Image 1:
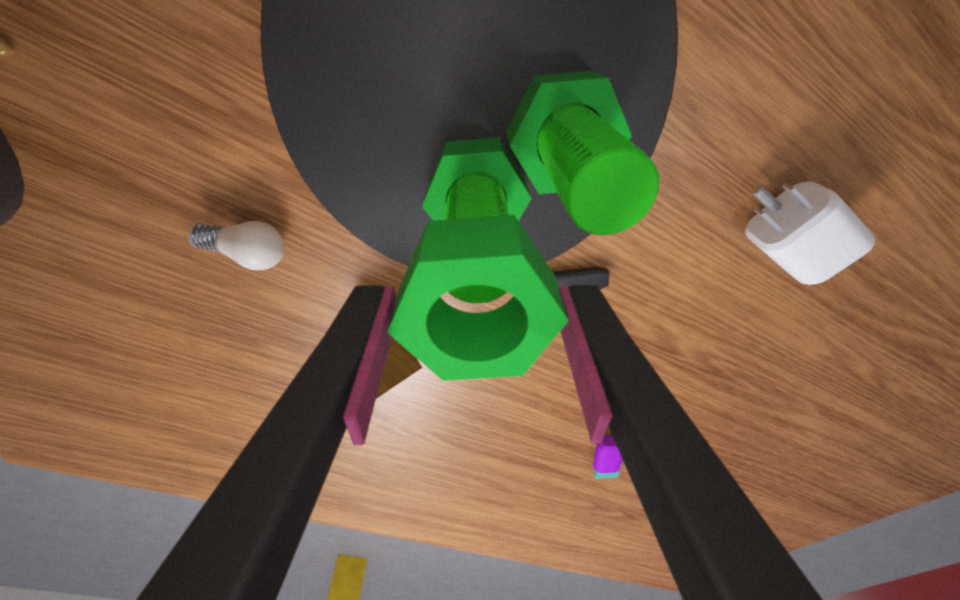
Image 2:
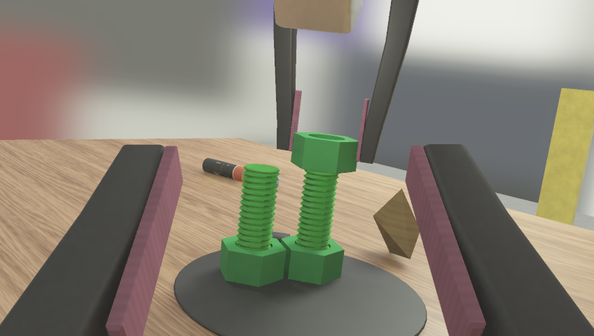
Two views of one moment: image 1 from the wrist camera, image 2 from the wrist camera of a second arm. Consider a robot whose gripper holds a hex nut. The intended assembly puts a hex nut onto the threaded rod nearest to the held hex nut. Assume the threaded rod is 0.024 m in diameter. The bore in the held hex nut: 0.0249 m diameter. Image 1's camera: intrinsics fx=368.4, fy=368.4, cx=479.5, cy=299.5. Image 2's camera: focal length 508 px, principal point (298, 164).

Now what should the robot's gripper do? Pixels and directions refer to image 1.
It's lined up and straight, so push it straight on.
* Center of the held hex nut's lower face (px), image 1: (476, 279)
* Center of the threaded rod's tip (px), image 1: (477, 274)
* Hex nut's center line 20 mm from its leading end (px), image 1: (477, 325)
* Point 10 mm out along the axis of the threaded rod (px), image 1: (477, 294)
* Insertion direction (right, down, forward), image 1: [-0.01, -0.61, 0.79]
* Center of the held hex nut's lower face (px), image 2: (322, 166)
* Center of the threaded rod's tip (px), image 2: (321, 170)
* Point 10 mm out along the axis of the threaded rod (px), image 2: (323, 155)
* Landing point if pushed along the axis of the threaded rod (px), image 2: (322, 170)
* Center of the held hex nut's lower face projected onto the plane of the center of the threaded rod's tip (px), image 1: (476, 274)
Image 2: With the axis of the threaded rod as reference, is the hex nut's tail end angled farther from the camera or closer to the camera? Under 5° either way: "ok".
ok
